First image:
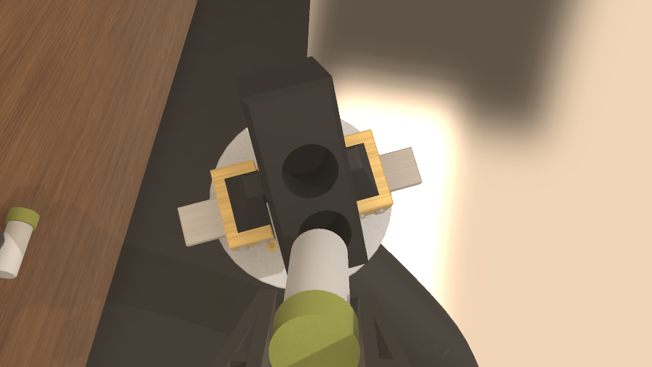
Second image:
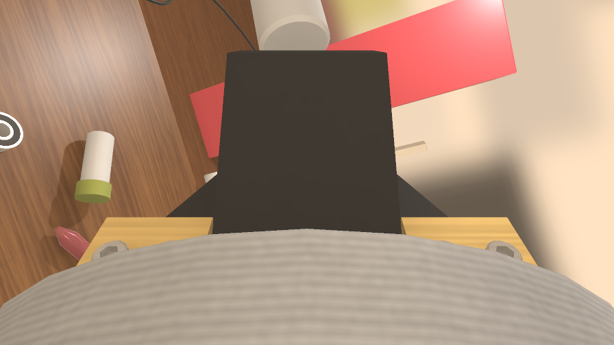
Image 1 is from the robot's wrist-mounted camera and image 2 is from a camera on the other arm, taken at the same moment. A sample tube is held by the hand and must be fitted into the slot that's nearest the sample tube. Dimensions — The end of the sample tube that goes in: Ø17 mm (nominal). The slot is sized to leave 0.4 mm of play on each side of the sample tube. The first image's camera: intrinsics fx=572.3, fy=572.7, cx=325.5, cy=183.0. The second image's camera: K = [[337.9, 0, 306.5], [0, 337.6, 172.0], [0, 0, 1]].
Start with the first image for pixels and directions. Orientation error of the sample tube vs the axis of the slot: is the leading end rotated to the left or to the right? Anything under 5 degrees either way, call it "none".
Right
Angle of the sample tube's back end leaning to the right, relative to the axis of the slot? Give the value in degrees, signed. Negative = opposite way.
-11
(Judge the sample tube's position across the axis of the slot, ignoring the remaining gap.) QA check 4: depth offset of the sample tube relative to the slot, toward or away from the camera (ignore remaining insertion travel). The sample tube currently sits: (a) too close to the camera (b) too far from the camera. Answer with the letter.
a
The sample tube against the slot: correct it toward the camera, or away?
away
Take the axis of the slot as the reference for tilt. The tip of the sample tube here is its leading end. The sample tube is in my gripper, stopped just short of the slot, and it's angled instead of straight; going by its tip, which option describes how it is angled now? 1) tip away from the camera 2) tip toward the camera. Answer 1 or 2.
1
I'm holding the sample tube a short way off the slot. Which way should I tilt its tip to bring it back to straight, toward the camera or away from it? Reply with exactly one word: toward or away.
toward
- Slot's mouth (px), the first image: [325, 235]
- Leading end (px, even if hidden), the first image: [319, 252]
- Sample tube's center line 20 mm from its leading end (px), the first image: [317, 288]
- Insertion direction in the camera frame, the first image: [-0.19, -0.37, 0.91]
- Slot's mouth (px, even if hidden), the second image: [312, 90]
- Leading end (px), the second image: [295, 47]
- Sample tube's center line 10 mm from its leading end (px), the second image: [288, 14]
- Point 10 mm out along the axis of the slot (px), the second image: [312, 51]
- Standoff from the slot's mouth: 12.7 mm
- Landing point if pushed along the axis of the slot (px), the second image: [295, 95]
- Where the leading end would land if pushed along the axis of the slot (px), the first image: [312, 233]
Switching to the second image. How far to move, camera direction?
1.9 mm toward the camera.
